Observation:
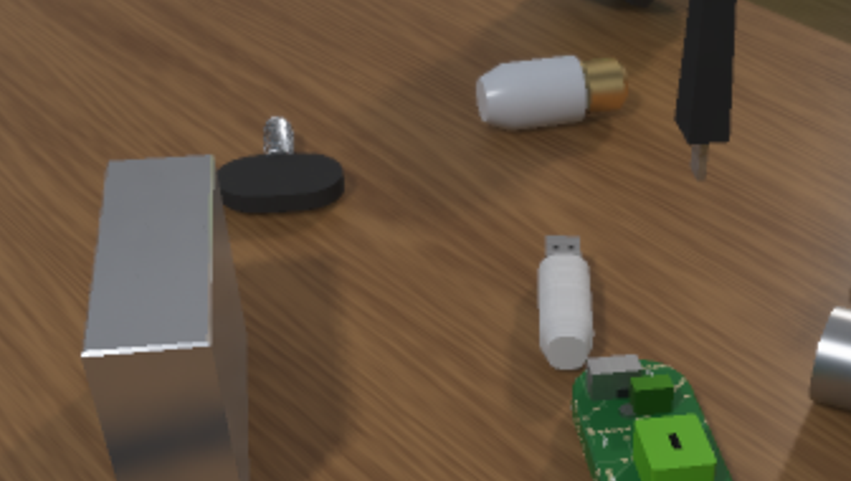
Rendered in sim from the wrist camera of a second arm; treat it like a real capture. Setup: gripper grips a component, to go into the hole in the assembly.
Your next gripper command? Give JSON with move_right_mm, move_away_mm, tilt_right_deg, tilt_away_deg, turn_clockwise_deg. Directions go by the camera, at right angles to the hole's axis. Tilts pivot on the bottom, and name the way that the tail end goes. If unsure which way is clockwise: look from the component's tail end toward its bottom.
{"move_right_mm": 0.0, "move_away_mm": -0.1, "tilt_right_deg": 0, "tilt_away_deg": 0, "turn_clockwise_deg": 0}
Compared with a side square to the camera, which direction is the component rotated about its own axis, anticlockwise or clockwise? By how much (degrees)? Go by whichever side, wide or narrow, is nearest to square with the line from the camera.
Unclear from this view: somewhere between 2° clockwise and 39° anticlockwise. I'd look again from closer, or from another side.
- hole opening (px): (674, 441)
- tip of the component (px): (697, 174)
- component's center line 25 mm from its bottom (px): (711, 15)
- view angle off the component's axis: 63°
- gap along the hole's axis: 53.9 mm
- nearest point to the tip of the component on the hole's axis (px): (697, 174)
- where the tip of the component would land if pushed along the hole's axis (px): (674, 441)
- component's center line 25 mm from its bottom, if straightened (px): (711, 15)
